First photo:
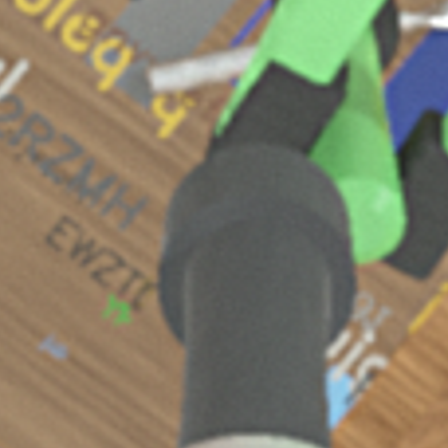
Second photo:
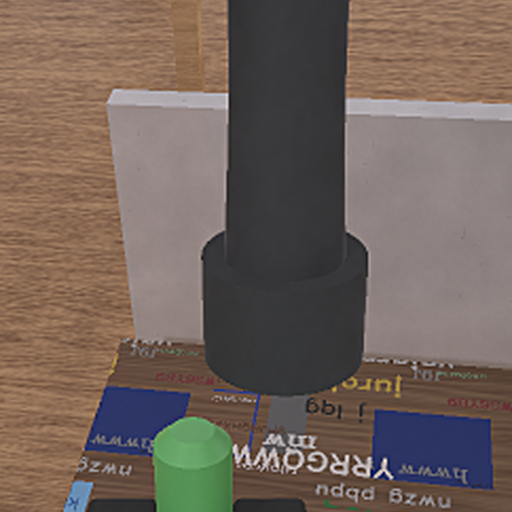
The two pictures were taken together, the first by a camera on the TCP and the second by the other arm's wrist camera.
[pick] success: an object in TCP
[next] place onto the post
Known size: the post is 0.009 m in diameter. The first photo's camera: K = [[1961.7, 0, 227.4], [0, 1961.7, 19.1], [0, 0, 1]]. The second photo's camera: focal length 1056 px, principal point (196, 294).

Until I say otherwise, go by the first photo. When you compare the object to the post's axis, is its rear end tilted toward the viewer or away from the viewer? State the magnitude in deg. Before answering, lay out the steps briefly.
If it were straight, the object would be seen about 23° from end-on
It's seen about 23° from end-on
Its rear end leans 23 - 23 = 0°
=> 0 degrees
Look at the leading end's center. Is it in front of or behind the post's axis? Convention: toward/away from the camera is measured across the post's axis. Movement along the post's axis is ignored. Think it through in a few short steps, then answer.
The first photo: leading end at (257, 230), post at (358, 228)
The second photo: leading end at (283, 354), post at (192, 430)
Let g be the gap along the axis, d the offset away from the first photo's camera, and s the offset to the right in the first photo
s ≈ -9.5 mm
In the first photo it looks -0.8 mm out along the axis: 0.4 g + 0.91 d + 0.06 s = -0.8
In the second photo it looks 7.9 mm out along the axis: 0.82 g + 0.49 d - 0.3 s = 7.9
Solving: g = 8.6 mm, d = -4.0 mm
=> in front
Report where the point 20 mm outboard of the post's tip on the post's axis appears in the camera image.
(369, 320)
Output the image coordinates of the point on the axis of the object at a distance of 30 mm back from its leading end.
(255, 385)
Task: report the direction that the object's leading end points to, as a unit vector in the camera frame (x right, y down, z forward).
[0.02, -0.30, 0.95]
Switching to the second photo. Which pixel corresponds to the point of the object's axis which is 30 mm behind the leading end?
(286, 86)
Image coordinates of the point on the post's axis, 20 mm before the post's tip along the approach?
(186, 270)
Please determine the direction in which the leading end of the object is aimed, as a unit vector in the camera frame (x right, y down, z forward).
[0.03, 0.88, 0.47]
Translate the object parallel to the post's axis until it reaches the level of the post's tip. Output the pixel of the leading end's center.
(282, 419)
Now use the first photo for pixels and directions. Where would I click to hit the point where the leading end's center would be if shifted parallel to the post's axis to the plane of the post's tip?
(257, 194)
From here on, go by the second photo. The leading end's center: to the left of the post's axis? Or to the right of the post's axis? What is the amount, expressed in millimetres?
right, 10.2 mm
